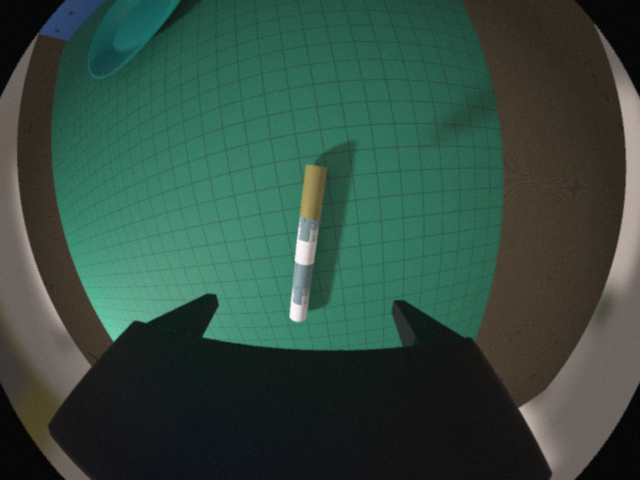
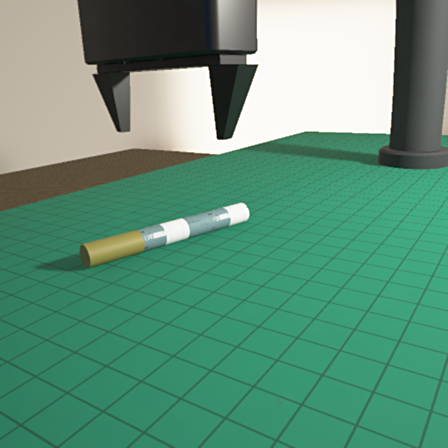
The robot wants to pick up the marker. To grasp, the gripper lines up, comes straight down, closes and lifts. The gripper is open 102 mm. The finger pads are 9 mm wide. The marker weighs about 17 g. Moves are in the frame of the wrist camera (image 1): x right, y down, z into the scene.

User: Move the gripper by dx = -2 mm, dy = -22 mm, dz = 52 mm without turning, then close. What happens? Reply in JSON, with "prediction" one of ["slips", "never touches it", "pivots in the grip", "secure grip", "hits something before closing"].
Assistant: {"prediction": "never touches it"}
